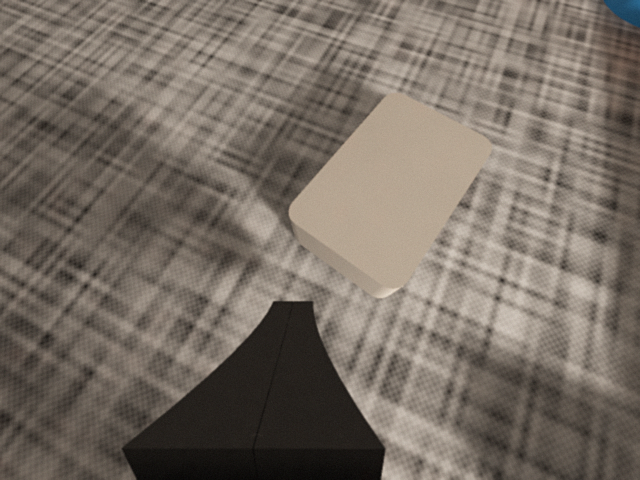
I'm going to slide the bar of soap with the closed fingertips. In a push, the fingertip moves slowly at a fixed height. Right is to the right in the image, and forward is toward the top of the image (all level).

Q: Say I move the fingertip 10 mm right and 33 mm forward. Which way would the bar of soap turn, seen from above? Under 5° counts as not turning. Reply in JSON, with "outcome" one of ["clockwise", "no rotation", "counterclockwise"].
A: {"outcome": "clockwise"}
